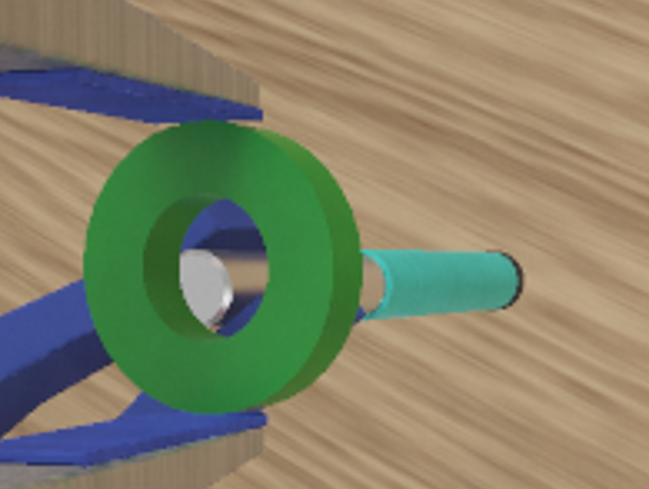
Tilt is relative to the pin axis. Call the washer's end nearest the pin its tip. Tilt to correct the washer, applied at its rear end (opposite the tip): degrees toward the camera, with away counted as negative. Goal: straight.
4.1°
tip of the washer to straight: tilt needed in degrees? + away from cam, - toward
+4.1°
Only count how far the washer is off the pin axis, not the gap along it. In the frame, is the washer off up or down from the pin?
up
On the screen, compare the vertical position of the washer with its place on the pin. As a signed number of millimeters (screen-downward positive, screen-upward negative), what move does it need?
+2.6 mm
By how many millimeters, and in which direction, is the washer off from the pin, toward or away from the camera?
16.6 mm toward the camera
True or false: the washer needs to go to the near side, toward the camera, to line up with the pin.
False
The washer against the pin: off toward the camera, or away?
toward the camera
